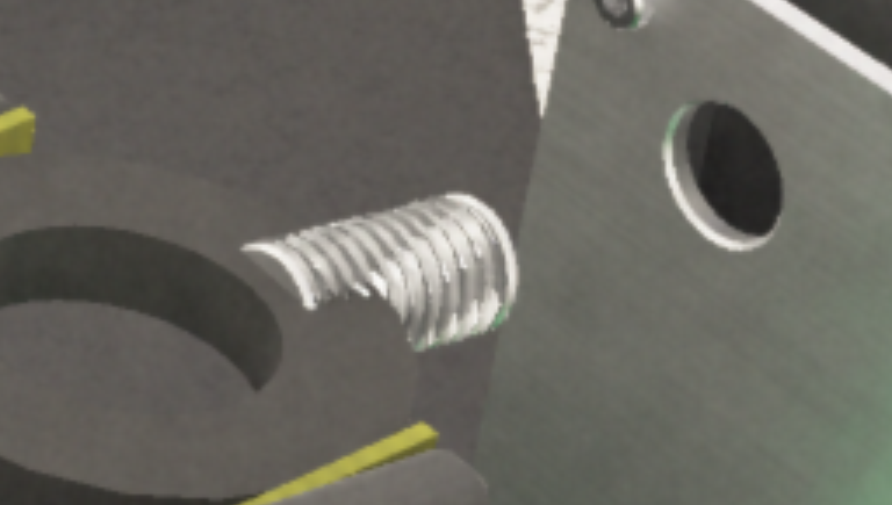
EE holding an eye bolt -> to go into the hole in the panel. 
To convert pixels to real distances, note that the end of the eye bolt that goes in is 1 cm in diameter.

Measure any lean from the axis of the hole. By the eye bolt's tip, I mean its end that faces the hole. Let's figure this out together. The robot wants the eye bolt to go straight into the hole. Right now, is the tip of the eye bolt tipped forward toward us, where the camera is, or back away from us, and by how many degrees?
Back away from us, 2.9 degrees.
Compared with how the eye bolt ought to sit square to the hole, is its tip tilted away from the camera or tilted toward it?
Away from the camera
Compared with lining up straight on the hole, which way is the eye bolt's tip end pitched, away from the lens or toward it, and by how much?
Away from the lens, 2.9°
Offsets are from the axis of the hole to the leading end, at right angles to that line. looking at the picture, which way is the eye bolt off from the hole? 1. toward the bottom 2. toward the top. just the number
2
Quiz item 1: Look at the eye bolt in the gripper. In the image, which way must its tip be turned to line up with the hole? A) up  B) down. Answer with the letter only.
A
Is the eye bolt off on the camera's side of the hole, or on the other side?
the other side
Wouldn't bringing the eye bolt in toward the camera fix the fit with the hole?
Yes
